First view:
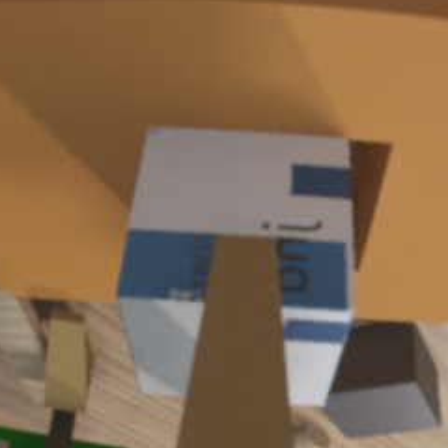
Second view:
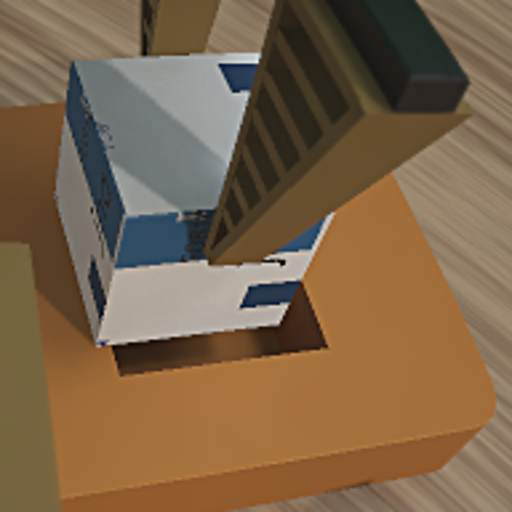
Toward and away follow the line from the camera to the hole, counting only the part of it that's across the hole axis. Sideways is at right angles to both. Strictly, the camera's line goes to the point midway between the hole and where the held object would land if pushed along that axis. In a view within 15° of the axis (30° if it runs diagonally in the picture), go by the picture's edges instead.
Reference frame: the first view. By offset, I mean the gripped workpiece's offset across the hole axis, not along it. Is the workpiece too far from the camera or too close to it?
Too close to the camera, by 3.8 mm.
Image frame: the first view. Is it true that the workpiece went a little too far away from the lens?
No
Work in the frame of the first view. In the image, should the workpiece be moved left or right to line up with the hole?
Right
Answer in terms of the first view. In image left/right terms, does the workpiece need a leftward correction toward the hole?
No
